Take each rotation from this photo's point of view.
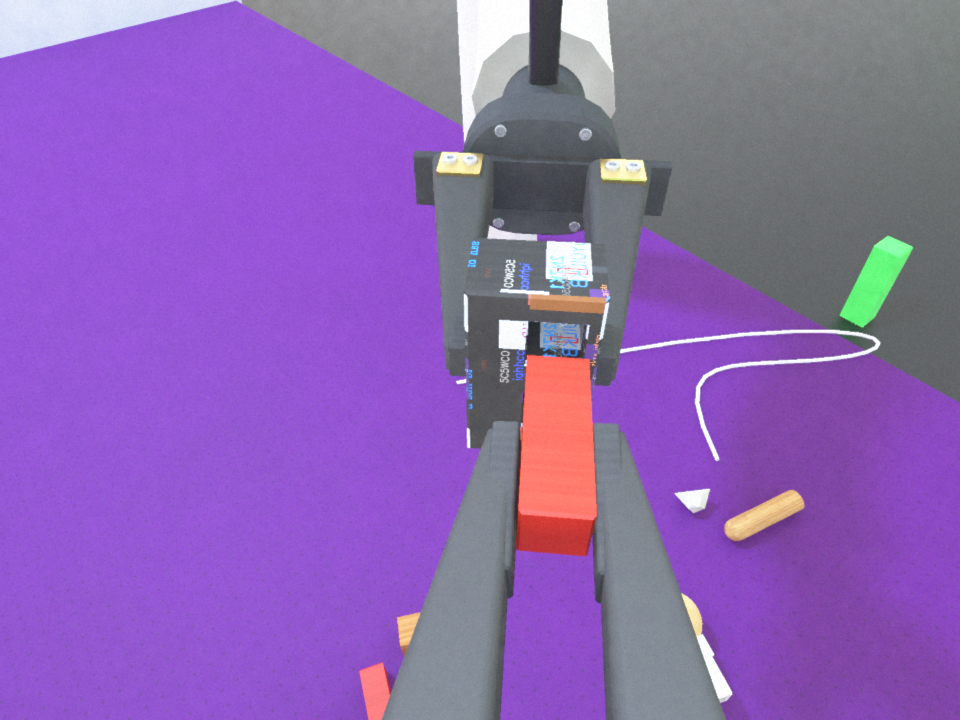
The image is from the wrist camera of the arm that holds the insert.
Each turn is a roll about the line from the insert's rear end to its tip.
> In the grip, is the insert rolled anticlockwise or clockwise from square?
clockwise
